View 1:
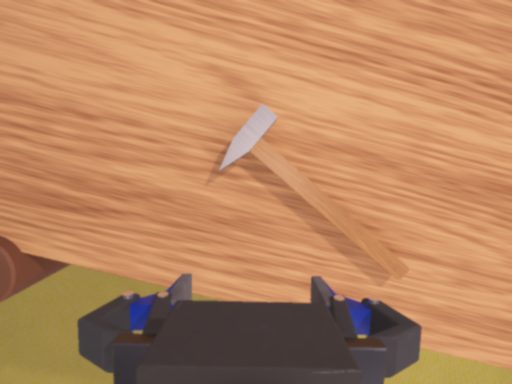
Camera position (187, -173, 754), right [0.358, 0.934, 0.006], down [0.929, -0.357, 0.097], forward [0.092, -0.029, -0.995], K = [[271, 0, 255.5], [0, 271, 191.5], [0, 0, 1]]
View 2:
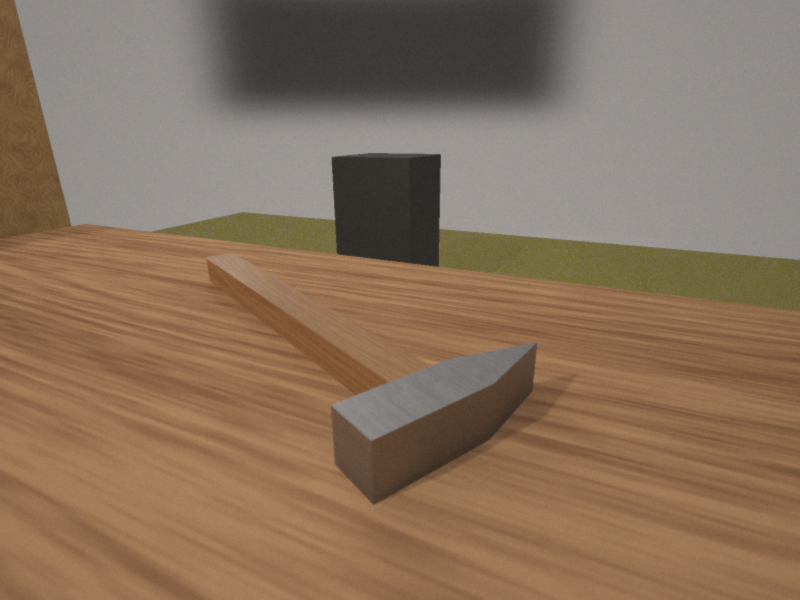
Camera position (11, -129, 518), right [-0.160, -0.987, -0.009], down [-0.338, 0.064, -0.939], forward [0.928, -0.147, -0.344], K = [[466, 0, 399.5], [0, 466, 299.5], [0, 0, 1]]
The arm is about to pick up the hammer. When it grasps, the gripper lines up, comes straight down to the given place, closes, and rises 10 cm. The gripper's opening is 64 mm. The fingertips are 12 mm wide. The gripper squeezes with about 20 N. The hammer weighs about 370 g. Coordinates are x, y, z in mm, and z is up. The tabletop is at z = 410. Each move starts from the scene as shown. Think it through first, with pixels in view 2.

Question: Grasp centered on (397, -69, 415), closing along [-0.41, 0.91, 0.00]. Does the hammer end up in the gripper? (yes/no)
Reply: Open fingertips: (214, 269) and (291, 257)
Their height above the table: 5 mm
Way in: a finger hits the hammer at (213, 256).
Answer: no

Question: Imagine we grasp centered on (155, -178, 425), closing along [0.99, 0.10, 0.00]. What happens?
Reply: Open fingertips: (440, 358) and (510, 450)
Their height above the table: 15 mm
Way in: clear.
The fingers overlap it by 9 mm from their tips.
Width at the pads: 27 mm
Once gripped, the pads press on it about 10° from head-on.
Weight: about 370 g
Center of mass: (405, 389), 24 mm horizontally from the middle of where it's gripped
The pads can hold that.
Answer: It's held firmly, and lifts cleanly.
